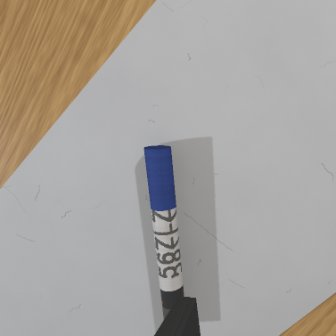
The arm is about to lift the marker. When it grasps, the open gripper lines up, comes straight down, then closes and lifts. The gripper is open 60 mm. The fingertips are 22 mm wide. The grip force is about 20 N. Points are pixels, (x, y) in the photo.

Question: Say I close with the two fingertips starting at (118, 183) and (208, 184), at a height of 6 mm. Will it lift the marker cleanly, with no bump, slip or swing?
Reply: Yes
